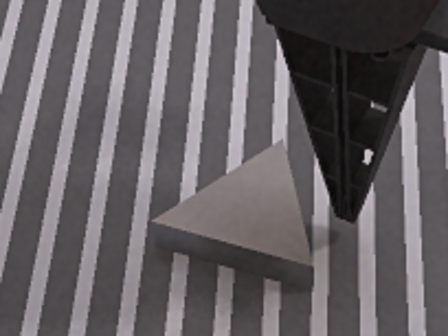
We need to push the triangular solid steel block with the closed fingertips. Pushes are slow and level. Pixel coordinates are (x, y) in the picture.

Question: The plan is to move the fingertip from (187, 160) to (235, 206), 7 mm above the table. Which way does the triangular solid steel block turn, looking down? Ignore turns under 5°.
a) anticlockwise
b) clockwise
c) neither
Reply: c
